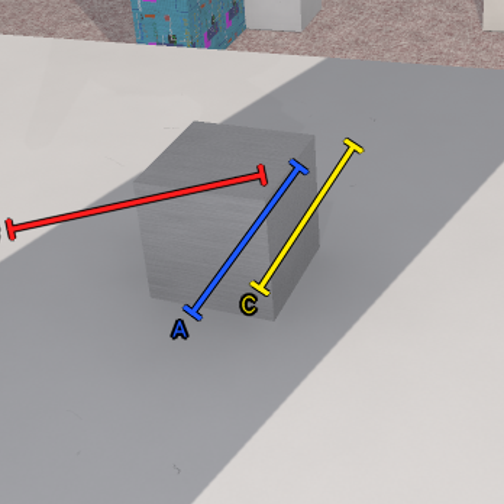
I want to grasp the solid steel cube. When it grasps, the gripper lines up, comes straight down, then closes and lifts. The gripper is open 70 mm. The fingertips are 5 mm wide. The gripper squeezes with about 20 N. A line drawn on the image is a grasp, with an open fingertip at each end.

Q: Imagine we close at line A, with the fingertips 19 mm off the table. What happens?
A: It's held firmly, and lifts cleanly.
